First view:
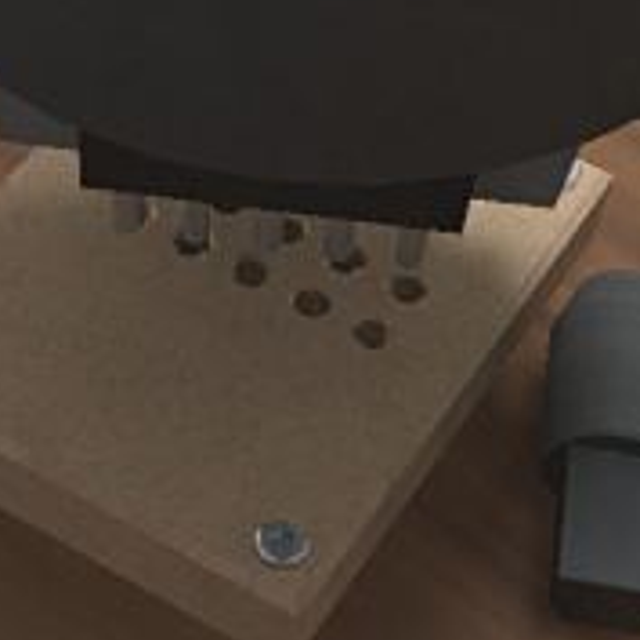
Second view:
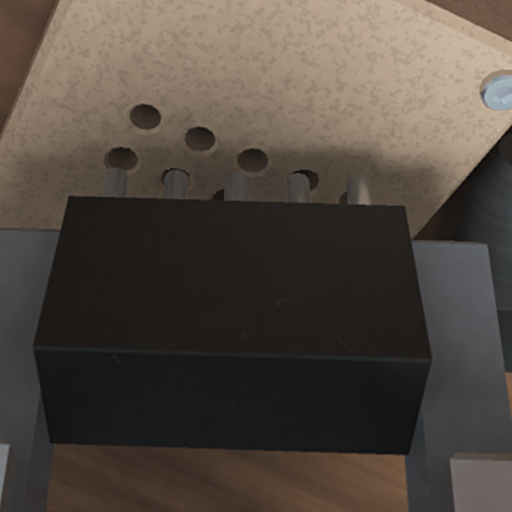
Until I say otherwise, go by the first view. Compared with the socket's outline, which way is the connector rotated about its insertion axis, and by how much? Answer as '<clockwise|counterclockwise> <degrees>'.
counterclockwise 25.2
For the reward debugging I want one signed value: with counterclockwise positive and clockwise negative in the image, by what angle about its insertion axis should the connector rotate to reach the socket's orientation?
-25.2°
